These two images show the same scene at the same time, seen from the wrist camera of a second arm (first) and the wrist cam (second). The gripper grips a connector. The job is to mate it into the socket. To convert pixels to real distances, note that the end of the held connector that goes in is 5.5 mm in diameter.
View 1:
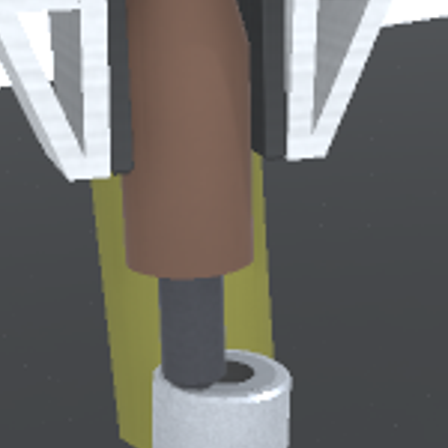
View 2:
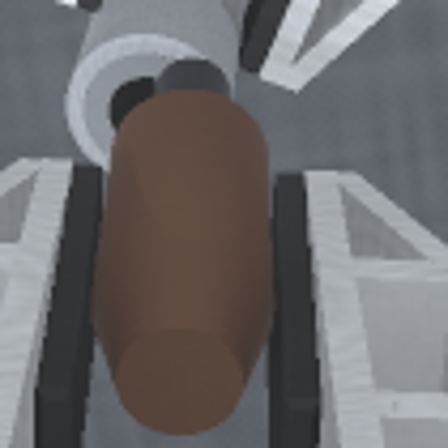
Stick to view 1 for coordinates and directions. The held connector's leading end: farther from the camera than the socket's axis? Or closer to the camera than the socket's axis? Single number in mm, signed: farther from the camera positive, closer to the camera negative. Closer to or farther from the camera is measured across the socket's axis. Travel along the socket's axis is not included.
-3
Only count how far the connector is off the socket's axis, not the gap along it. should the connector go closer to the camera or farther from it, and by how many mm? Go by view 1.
farther from the camera, 3 mm
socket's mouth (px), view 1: (222, 372)
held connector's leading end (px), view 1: (194, 381)
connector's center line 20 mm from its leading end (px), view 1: (185, 153)
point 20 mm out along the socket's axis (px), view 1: (230, 151)
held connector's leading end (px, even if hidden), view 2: (193, 86)
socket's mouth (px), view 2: (147, 112)
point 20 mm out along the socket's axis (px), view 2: (115, 251)
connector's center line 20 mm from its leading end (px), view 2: (186, 230)
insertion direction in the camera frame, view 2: [0.06, -0.31, 0.95]
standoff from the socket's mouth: 1 mm
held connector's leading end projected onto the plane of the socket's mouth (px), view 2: (193, 83)
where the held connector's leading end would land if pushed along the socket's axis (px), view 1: (194, 386)
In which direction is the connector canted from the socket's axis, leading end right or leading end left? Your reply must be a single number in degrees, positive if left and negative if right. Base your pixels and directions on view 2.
3.4
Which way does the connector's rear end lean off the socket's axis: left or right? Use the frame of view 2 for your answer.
right
